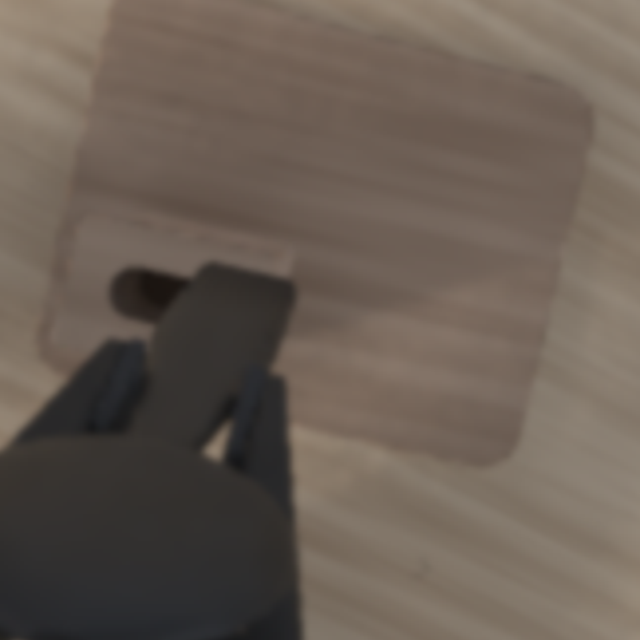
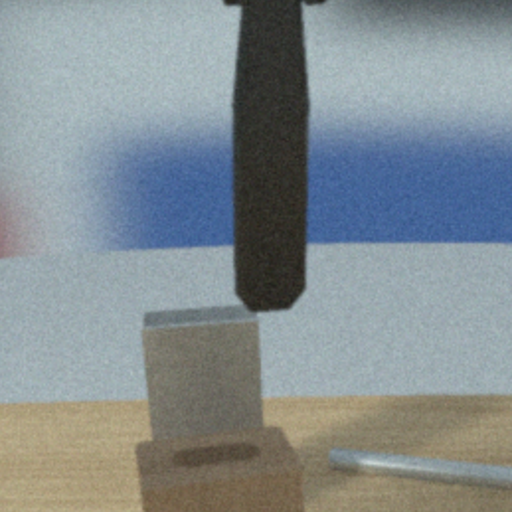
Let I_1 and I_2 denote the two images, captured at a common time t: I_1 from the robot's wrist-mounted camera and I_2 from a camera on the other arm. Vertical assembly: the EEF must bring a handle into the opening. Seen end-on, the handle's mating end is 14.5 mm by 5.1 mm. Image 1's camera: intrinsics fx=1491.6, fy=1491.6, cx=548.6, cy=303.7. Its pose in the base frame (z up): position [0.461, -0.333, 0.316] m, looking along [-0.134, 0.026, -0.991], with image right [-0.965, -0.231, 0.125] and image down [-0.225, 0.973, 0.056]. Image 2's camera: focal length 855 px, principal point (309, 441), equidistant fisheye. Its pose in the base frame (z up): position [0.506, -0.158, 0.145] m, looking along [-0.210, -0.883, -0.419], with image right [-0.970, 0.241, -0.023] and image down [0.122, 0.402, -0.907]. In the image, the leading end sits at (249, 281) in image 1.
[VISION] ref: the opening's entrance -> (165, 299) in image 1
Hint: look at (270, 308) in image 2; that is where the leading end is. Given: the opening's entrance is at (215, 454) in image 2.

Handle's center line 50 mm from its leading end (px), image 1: (206, 363)
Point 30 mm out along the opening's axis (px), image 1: (137, 311)
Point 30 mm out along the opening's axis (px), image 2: (205, 311)
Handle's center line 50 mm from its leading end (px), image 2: (271, 59)
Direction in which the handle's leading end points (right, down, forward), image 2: [-0.02, 0.84, 0.54]
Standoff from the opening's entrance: 27.2 mm
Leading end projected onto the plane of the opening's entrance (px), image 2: (275, 431)
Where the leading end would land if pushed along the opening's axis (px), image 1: (262, 274)
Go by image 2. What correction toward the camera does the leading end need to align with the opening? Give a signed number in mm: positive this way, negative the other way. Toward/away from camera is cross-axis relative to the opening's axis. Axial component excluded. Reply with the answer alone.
9.5
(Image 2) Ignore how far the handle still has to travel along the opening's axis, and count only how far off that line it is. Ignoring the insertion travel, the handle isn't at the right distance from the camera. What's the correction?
Bring it closer to the camera.
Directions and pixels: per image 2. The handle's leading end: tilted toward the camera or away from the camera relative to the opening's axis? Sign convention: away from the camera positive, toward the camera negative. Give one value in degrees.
8
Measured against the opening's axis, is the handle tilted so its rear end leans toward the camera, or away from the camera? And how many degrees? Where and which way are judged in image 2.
Toward, 8 degrees
